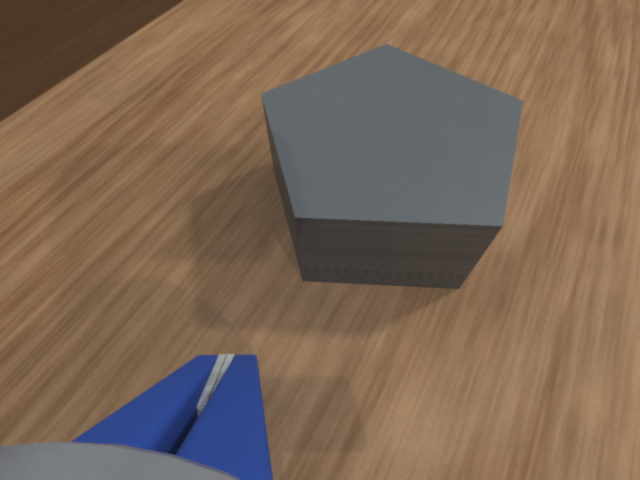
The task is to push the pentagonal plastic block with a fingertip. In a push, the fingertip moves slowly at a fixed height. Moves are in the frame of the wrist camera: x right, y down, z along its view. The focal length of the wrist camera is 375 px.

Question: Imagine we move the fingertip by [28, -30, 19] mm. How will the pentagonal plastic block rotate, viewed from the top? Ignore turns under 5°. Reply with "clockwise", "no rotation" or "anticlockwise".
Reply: no rotation

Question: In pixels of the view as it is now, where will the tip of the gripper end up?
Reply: [327, 249]
